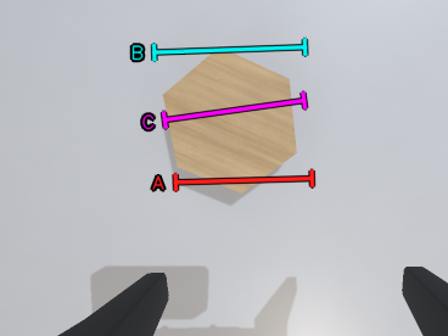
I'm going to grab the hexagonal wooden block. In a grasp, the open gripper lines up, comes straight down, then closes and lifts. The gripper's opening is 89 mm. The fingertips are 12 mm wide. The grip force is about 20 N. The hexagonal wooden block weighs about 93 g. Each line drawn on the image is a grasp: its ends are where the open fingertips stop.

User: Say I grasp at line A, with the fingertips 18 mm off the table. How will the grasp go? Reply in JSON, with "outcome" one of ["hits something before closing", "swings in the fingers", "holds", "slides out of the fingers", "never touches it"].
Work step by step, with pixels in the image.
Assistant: Open fingertips: [175, 182] and [312, 178]
Way in: clear.
The fingers overlap it by 17 mm from their tips.
They meet a corner or a slope.
That's too steep for friction to hold.
Answer: {"outcome": "slides out of the fingers"}
